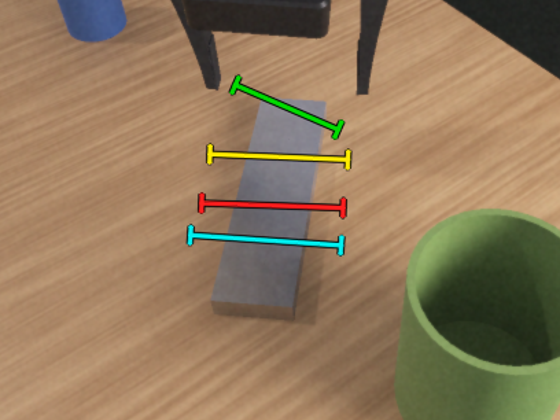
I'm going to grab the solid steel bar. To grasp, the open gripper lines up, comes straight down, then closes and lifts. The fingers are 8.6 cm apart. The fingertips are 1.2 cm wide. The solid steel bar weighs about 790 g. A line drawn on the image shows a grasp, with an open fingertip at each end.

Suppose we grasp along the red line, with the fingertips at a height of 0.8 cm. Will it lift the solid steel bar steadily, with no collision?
Yes
